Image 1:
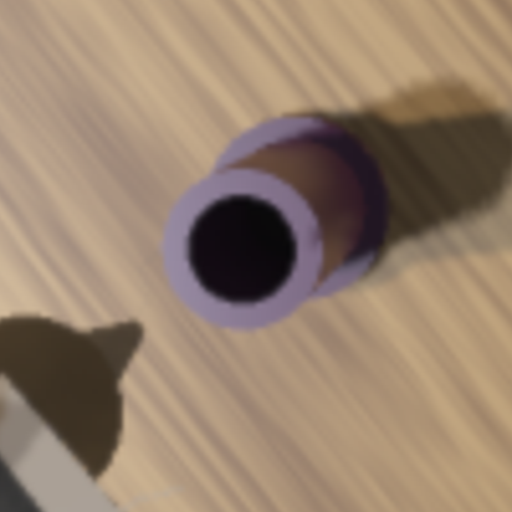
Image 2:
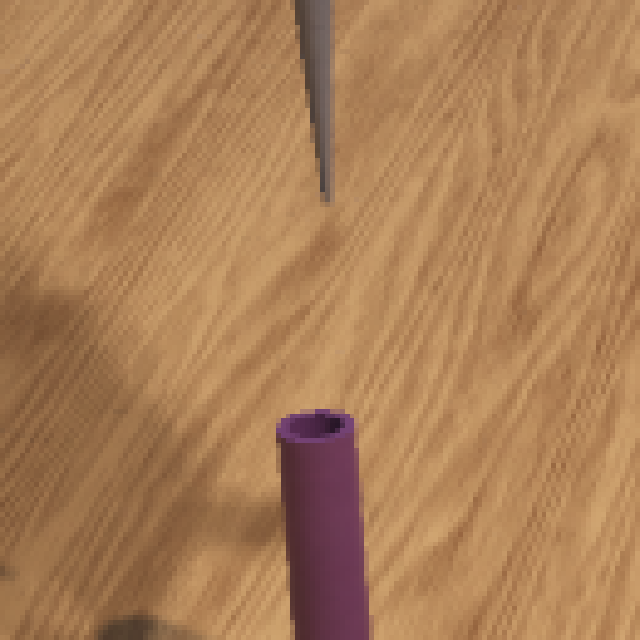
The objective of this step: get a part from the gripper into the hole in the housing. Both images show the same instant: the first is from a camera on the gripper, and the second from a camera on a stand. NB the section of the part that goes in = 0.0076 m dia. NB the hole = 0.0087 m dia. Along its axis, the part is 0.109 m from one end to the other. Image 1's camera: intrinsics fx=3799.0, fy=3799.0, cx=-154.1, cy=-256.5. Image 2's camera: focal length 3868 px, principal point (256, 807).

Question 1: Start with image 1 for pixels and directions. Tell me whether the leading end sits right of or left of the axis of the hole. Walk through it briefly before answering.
Leading end at (133, 331), hole at (241, 249)
Gap along the axis ≈ 36.7 mm
Pushed straight in, it lands at (195, 284)
Its miss has a component of 46.3 px left
Scale that way ≈ 12.71 px/mm
Offset = 46.3 / 12.71 = 3.6 mm
Final answer: left

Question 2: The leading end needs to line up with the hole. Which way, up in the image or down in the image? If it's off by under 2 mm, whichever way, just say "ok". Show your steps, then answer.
Leading end at (133, 331), hole at (241, 249)
Gap along the axis ≈ 36.7 mm
Pushed straight in, it lands at (195, 284)
Its miss has a component of 36.0 px down in the image
Scale that way ≈ 12.8 px/mm
Offset = 36.0 / 12.8 = 2.8 mm
Final answer: up
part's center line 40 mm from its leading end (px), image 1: (43, 399)
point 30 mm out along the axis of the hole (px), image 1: (197, 283)
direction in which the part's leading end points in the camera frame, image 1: [0.21, 0.05, 0.98]
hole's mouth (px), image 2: (315, 426)
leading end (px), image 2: (328, 203)
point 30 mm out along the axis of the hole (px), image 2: (301, 244)
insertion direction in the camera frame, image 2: [0.08, 0.87, 0.49]
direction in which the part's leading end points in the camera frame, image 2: [0.08, 0.87, 0.49]
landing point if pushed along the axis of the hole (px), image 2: (344, 427)

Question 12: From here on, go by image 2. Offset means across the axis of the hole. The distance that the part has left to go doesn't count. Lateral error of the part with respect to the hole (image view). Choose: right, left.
Right

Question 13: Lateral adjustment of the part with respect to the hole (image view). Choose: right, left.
Left
